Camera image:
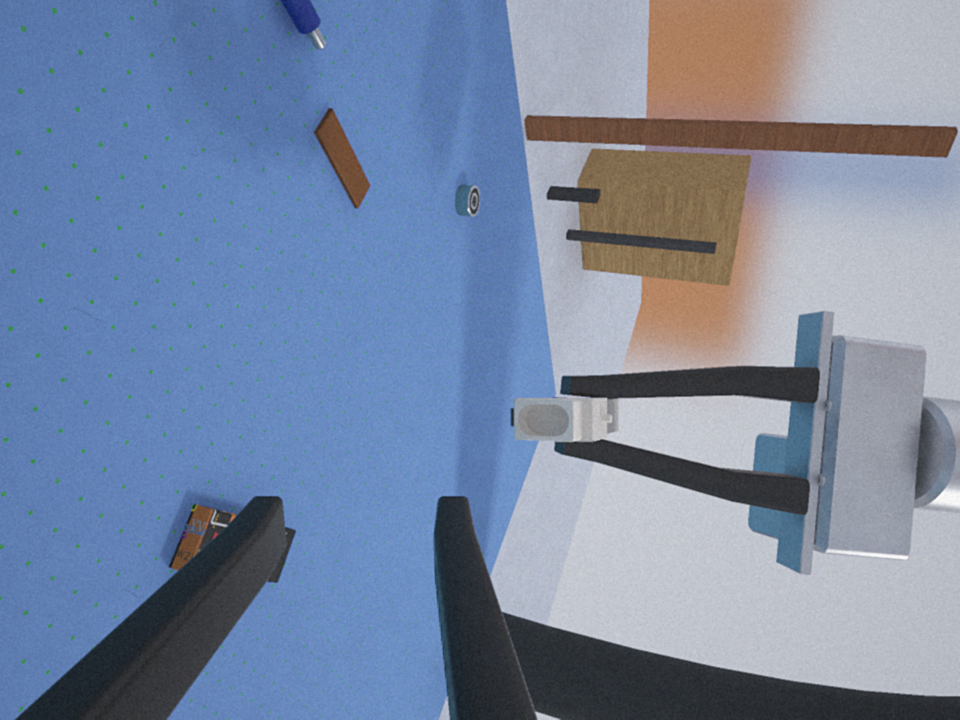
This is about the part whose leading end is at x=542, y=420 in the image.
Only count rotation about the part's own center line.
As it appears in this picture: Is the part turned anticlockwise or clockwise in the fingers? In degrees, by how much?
6 degrees anticlockwise

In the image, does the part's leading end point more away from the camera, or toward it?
Toward

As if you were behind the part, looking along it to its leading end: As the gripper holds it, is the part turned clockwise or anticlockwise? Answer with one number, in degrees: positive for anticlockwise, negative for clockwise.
-6
